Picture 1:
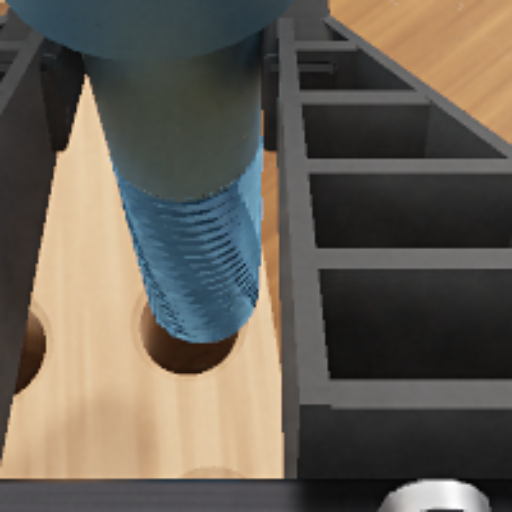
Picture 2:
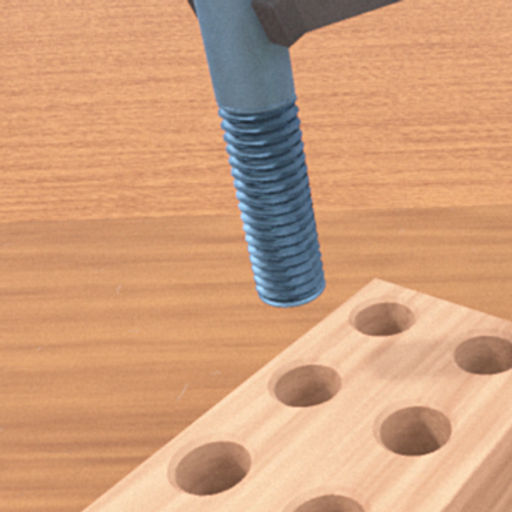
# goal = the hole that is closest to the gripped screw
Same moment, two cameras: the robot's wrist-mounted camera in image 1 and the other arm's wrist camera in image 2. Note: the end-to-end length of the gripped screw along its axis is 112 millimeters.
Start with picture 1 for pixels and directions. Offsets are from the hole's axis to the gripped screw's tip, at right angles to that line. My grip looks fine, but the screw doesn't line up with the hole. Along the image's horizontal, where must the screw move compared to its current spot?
To the left of it.
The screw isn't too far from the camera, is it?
No, it isn't.
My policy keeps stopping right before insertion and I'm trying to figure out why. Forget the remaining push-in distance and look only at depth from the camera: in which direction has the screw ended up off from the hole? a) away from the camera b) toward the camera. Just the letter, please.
b
